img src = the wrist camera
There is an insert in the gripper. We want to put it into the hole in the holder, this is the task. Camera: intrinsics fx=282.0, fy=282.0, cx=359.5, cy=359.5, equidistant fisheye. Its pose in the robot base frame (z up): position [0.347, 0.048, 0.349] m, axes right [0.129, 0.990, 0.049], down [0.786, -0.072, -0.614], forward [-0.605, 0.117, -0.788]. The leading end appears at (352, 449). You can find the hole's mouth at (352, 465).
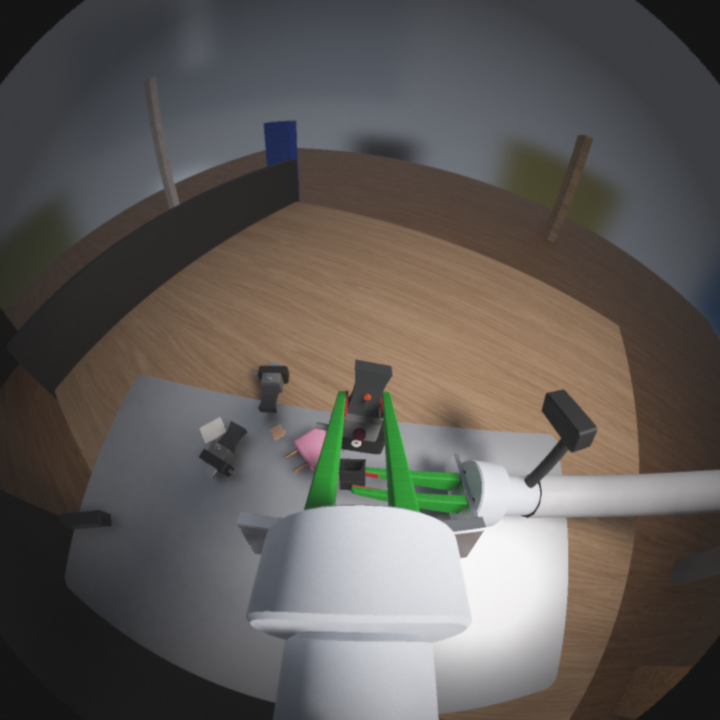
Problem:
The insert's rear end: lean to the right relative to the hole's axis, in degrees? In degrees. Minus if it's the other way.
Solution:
11
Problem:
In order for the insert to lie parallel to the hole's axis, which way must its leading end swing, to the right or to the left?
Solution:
right
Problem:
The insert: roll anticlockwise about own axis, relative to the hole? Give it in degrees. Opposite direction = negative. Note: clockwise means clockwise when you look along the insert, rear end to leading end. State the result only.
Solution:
0
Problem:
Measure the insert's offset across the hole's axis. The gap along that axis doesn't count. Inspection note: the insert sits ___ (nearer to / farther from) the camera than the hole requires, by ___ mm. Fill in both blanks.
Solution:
Nearer to, 10.9 mm
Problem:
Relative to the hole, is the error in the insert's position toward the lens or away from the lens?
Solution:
Toward the lens
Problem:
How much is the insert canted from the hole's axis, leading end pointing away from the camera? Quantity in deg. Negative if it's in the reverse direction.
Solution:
2
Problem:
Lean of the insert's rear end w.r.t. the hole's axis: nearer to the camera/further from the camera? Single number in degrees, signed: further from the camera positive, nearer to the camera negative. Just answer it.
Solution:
-2
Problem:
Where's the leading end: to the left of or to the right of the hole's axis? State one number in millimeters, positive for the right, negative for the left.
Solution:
-0.2
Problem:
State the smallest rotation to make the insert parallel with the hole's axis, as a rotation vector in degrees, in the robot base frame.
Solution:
[10, -3, 5]
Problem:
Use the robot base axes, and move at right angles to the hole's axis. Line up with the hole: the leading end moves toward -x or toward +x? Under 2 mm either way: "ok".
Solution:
-x
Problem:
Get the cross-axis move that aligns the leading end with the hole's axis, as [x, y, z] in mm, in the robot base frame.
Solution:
[-9.7, 1.4, -4.8]
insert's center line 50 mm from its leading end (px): (366, 393)
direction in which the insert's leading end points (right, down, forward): [-0.20, 0.87, 0.45]
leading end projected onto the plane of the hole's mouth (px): (352, 475)
